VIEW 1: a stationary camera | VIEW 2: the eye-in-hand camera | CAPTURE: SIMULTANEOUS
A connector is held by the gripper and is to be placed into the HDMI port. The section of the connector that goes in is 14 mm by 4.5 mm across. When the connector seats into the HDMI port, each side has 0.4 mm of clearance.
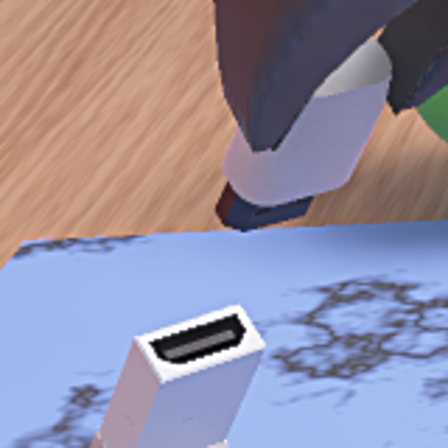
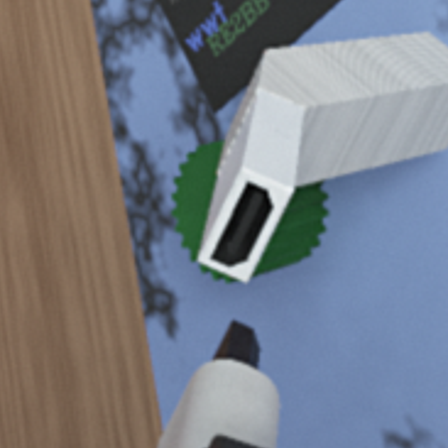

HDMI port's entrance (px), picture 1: (201, 341)
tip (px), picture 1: (265, 212)
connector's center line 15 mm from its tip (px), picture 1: (299, 141)
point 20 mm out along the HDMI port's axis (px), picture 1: (235, 257)
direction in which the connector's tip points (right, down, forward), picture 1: [-0.25, 0.55, 0.80]
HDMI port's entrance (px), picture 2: (244, 227)
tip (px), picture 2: (226, 371)
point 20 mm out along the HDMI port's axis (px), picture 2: (227, 316)
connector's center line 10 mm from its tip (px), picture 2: (217, 430)
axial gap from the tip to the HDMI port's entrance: 31 mm
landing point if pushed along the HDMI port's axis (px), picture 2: (253, 223)
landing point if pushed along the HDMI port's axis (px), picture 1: (211, 344)
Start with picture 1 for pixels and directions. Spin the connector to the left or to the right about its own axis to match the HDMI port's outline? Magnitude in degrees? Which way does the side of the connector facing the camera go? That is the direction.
right, 1°
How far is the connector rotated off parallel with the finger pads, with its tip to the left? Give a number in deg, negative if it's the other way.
+3
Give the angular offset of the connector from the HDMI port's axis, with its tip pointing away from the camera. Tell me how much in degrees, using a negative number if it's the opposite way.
-2
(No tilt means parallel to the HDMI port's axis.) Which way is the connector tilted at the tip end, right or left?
Left
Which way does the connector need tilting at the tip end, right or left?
Right
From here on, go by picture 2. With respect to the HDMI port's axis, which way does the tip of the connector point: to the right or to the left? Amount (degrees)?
left, 1°
